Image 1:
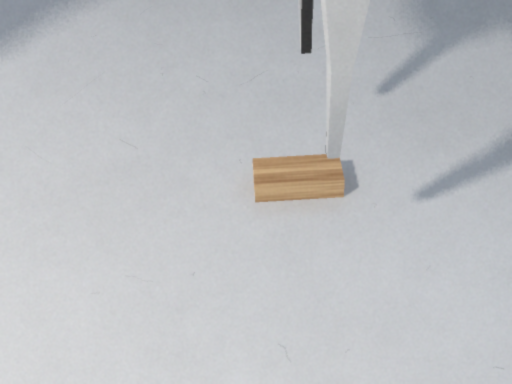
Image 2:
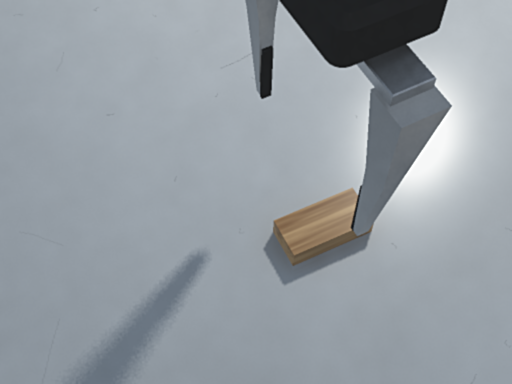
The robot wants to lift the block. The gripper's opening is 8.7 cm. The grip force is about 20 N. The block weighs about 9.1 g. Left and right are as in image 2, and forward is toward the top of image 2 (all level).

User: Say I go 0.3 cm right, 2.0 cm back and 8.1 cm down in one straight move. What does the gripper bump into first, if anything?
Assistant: The table
